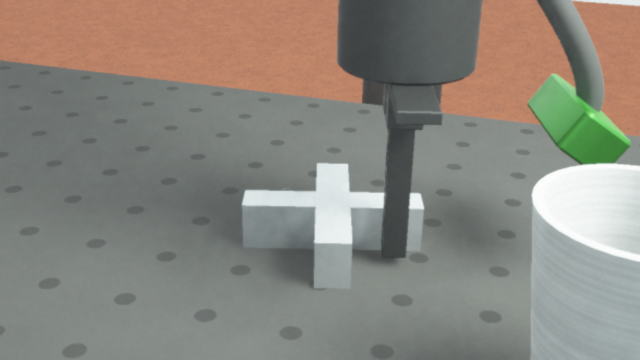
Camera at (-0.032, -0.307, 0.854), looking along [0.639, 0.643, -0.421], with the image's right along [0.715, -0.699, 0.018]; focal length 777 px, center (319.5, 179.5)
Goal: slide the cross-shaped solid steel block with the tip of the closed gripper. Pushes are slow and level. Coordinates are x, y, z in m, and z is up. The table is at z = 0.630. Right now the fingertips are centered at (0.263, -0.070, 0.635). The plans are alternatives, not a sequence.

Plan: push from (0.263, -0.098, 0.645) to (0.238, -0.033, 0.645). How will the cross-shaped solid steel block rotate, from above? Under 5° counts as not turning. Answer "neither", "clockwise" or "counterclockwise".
clockwise

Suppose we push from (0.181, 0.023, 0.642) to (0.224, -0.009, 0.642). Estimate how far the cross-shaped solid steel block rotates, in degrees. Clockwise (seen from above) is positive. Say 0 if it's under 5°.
0

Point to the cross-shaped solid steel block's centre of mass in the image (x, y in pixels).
(332, 220)

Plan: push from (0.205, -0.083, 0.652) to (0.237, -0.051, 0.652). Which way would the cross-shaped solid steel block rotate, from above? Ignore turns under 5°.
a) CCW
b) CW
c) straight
c

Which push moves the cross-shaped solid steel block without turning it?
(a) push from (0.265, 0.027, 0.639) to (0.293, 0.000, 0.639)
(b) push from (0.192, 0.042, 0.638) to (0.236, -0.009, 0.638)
(b)

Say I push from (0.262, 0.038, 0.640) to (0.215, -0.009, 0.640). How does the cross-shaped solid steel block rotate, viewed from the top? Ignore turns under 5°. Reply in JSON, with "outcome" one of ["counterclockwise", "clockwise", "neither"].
{"outcome": "counterclockwise"}

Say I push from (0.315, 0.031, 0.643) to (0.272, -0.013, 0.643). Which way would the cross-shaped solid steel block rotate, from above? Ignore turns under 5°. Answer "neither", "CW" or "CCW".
neither

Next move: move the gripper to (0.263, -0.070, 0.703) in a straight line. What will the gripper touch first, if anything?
Nothing

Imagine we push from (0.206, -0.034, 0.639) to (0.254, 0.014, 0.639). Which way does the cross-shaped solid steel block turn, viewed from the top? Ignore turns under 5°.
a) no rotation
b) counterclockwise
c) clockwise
c
